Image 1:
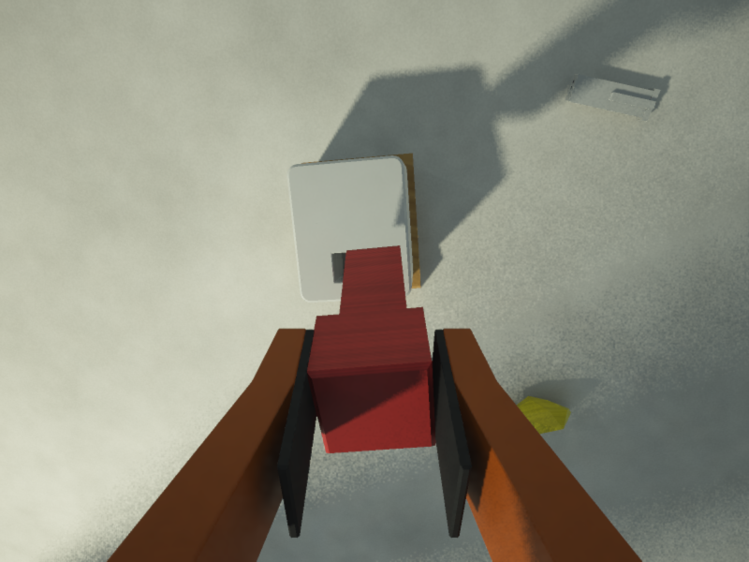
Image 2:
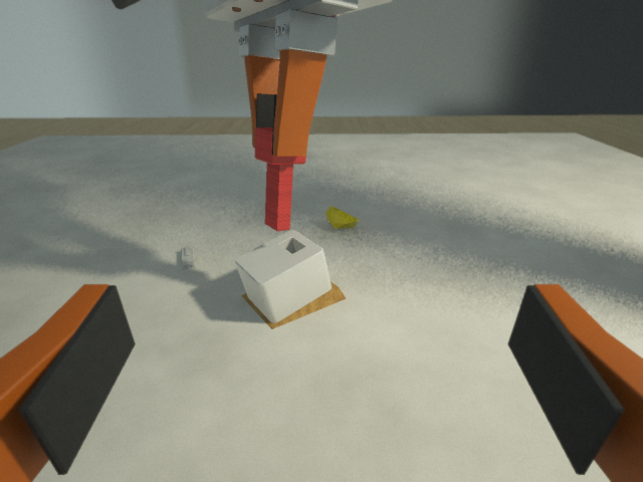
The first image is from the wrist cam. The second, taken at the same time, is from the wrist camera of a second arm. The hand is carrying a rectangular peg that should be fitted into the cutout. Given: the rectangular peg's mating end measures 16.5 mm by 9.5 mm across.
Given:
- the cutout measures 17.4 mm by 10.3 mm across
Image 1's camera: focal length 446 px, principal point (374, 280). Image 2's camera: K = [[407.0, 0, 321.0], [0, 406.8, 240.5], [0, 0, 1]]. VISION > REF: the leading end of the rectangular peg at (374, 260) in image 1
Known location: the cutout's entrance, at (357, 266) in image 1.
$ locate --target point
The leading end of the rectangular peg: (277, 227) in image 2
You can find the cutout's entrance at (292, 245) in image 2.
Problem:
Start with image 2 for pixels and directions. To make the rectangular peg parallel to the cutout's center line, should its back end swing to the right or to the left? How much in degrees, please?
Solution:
17° left

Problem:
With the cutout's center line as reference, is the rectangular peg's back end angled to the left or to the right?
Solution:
right

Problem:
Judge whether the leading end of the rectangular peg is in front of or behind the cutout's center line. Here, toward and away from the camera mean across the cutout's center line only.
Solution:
behind

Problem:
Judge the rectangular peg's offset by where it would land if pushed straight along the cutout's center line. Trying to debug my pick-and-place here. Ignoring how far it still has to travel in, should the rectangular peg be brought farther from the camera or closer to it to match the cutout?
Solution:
Closer
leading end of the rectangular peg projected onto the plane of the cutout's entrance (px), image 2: (281, 243)
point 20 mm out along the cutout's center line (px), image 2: (285, 219)

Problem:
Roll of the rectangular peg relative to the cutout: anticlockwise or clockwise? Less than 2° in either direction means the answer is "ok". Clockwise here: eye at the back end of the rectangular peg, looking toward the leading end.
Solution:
ok
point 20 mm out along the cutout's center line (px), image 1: (348, 277)
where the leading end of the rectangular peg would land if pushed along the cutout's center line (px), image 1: (378, 254)
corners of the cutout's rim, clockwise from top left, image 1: (331, 253), (381, 250), (384, 279), (334, 282)

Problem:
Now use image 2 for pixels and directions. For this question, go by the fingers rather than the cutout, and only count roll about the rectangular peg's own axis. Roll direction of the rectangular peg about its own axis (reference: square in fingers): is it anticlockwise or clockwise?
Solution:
anticlockwise
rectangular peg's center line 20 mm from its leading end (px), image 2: (278, 197)
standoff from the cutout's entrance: 12.9 mm

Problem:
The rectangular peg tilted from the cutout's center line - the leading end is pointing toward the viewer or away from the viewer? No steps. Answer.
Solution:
toward
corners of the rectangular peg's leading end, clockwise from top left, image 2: (265, 224), (277, 223), (288, 229), (277, 231)
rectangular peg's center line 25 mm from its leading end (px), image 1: (374, 306)

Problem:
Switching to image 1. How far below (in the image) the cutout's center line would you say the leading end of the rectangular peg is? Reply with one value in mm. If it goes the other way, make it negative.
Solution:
-4.3

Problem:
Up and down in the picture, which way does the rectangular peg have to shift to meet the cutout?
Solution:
Down
